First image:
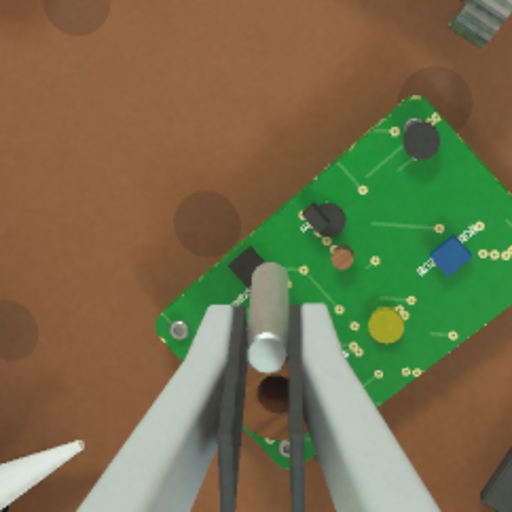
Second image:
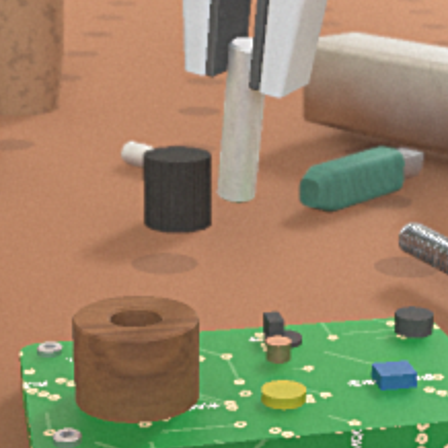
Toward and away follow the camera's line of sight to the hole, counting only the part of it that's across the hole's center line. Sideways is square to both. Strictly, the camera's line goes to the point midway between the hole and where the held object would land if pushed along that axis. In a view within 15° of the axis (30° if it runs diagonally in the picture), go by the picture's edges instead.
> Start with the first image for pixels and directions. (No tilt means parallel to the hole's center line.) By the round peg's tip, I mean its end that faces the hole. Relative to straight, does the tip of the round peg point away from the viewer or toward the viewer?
toward

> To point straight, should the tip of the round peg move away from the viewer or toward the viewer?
away

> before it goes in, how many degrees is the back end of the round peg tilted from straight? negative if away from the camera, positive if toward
-2°

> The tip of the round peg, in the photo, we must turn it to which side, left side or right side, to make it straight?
right

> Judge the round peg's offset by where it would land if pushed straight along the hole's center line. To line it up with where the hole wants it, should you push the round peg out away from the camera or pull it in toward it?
Push out

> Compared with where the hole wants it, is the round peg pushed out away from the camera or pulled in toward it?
Pulled in
